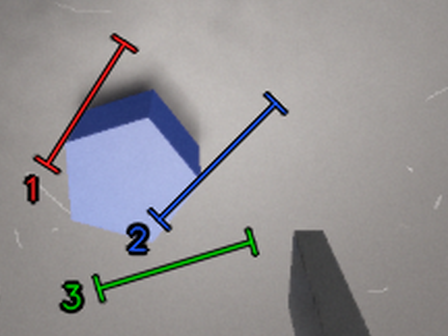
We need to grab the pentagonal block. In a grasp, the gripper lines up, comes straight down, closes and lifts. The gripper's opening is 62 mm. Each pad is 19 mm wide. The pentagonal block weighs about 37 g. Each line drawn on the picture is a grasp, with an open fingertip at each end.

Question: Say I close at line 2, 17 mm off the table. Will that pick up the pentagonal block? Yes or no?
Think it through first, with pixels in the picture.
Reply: Open fingertips: [159, 219] and [275, 103]
Way in: a finger hits the pentagonal block at [137, 219].
Answer: No
